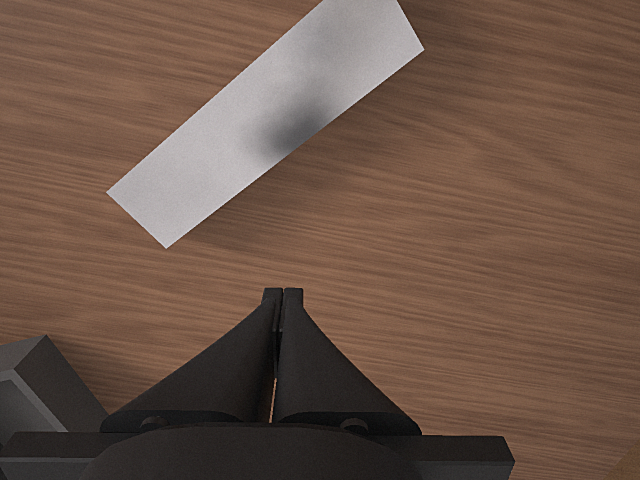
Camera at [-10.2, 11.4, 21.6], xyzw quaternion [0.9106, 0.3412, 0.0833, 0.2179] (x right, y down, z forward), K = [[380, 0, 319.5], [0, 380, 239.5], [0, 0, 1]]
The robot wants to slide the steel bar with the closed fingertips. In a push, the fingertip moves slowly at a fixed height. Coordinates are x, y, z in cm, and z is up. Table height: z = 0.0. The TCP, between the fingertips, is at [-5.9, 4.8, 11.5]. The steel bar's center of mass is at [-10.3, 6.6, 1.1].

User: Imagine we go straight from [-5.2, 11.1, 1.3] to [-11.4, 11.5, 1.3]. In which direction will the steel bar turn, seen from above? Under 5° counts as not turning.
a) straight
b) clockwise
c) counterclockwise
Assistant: c
